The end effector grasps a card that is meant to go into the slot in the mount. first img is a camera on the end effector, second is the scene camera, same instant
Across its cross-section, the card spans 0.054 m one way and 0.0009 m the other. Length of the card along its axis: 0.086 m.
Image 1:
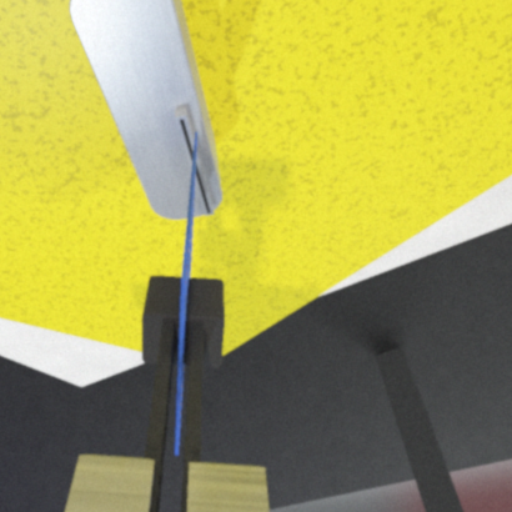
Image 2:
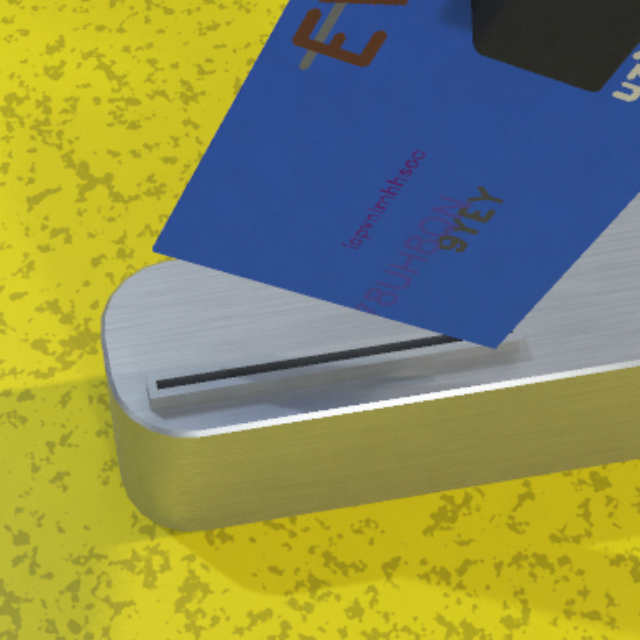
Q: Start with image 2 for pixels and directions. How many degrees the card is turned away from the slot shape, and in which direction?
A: 14° clockwise
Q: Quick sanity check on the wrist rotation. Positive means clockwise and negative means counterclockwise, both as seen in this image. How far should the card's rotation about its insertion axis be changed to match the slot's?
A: -14°
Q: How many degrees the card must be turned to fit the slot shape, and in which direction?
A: 14° counterclockwise
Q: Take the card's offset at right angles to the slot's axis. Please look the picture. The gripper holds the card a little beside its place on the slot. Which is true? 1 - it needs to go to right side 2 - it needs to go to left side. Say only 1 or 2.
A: 1
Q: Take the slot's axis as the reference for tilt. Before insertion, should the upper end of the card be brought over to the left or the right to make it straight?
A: left
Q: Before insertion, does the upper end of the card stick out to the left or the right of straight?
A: right
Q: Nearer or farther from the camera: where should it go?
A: nearer
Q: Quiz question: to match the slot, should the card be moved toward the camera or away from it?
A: Toward it
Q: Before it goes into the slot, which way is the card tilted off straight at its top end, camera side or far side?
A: Far side
